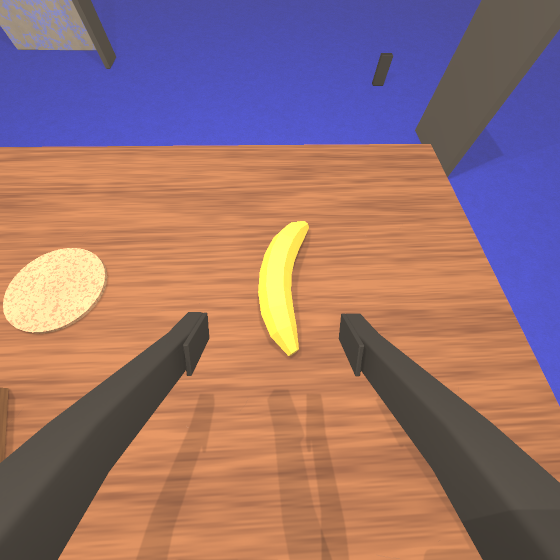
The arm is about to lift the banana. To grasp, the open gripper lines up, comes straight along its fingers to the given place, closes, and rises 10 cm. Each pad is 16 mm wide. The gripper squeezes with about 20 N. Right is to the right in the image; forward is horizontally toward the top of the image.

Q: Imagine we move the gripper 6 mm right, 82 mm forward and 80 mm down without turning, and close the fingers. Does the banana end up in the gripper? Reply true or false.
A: true
